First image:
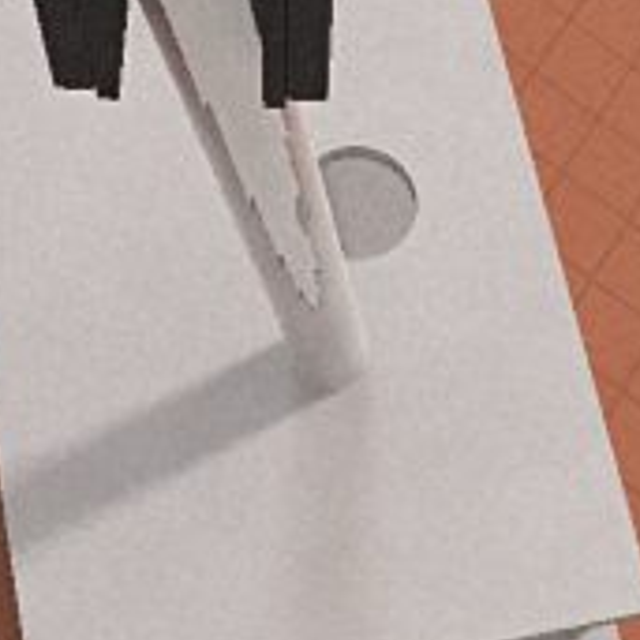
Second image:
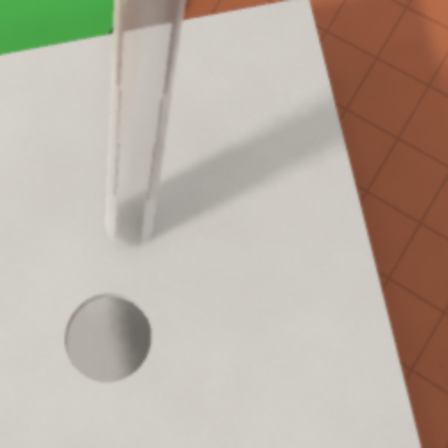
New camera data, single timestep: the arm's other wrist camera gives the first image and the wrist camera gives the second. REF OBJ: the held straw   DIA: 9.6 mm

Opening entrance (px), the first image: (356, 202)
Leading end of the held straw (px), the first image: (332, 353)
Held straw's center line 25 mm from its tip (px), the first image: (316, 308)
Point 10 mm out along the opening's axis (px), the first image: (358, 173)
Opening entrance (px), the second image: (108, 337)
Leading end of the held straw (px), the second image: (129, 223)
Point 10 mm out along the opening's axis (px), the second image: (103, 328)
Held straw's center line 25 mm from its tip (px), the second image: (133, 179)
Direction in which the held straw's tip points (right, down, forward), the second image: [-0.07, 0.49, 0.87]
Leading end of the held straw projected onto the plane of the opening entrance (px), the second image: (129, 224)
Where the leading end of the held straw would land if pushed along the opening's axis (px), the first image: (331, 354)
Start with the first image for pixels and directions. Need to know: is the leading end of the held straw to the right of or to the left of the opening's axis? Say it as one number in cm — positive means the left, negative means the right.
0.2
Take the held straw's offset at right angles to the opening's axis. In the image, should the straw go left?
No
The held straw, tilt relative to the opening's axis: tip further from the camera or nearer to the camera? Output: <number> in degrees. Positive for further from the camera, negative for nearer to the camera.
6
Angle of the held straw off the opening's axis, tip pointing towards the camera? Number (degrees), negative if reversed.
-6
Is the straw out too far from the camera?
No
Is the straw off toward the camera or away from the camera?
toward the camera
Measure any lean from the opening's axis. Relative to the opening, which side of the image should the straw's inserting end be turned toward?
Left
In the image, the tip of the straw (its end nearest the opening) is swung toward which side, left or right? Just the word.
right
